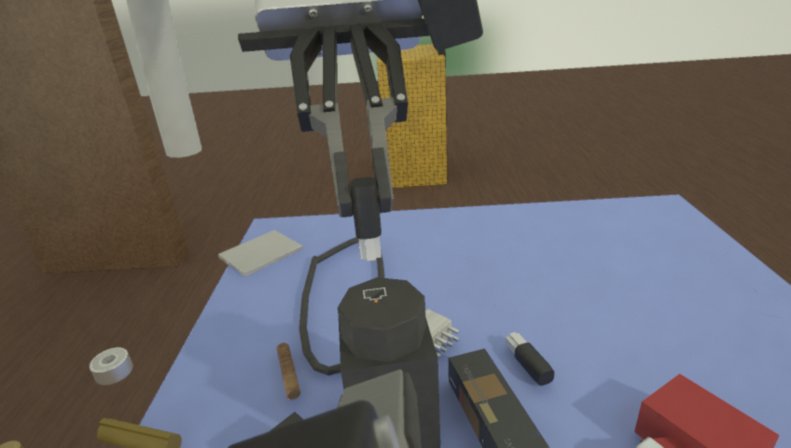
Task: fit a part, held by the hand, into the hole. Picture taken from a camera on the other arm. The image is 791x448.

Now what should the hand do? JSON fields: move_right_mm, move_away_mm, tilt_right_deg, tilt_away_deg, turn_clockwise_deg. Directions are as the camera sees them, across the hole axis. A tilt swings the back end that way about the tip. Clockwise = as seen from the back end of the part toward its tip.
{"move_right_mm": 0.0, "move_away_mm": 0.0, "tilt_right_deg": 0, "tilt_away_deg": 0, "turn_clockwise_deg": 0}
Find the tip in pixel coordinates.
(370,255)
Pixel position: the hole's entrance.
(374,293)
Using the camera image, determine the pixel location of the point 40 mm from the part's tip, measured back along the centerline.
(364,192)
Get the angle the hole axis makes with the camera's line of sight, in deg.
54°
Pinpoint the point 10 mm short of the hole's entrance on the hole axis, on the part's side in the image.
(373,279)
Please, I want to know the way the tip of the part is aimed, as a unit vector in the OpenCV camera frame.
[0.06, 0.88, 0.47]
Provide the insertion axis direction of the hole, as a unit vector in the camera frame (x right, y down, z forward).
[0.06, 0.88, 0.47]
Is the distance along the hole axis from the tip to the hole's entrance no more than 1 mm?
no
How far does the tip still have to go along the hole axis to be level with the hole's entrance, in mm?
26.5 mm
